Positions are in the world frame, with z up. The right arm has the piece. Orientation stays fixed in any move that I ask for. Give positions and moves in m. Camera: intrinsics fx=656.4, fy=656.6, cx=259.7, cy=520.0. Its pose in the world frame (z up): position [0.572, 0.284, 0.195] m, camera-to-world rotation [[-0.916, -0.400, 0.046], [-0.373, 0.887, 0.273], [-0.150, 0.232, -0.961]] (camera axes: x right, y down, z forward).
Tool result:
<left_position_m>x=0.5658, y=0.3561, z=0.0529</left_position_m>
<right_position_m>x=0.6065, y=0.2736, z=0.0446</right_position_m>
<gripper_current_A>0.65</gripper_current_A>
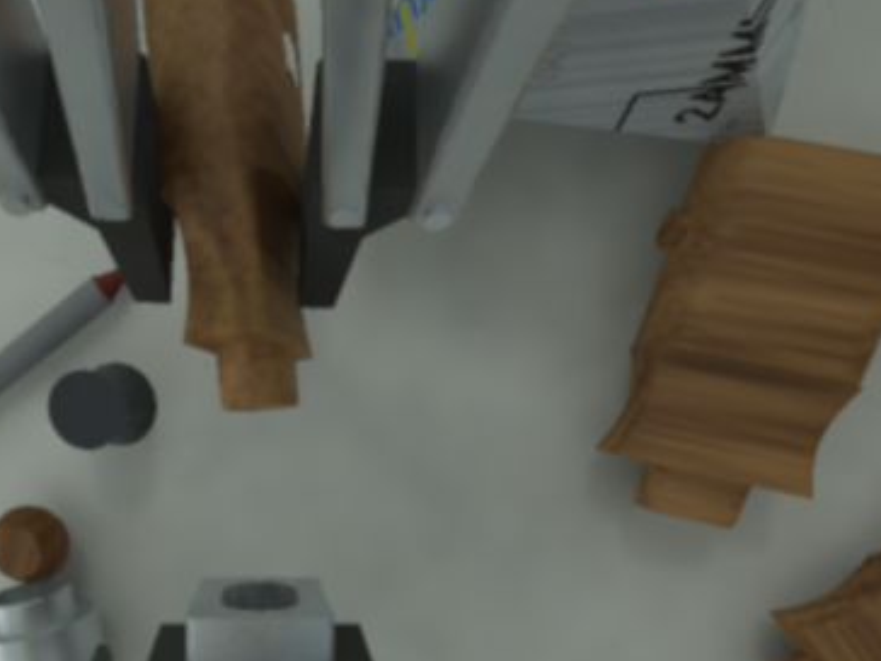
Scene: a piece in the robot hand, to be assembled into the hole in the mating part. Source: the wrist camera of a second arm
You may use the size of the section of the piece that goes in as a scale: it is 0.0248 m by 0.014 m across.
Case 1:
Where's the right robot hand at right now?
x=0.6065, y=0.2736, z=0.0446
